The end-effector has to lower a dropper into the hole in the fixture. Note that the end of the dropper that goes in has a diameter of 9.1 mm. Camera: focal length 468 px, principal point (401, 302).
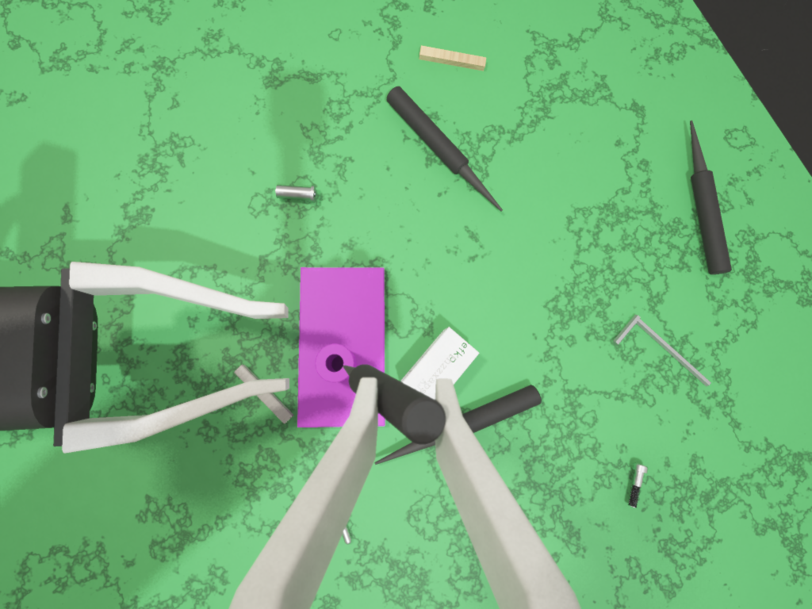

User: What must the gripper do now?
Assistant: Swing the dropper's rear end 15.1° left and 8.3° toward the top of the picture, pivoting on its leading end. Shift the dropper 6.7 mm left and 2.2 mm toward the top of the picture. Then slide it straight in.
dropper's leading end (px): (344, 366)
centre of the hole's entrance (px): (334, 363)
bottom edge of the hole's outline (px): (334, 372)
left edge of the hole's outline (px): (325, 363)
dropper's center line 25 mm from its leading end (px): (354, 373)
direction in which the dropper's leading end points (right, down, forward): [-0.32, -0.01, 0.95]

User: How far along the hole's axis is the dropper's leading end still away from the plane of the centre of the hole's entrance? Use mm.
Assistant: Unclear from nearly end-on: probably 10 to 39 mm. A side view would settle it.
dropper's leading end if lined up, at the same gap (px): (332, 362)
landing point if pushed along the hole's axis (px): (346, 366)
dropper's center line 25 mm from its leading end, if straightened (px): (341, 366)
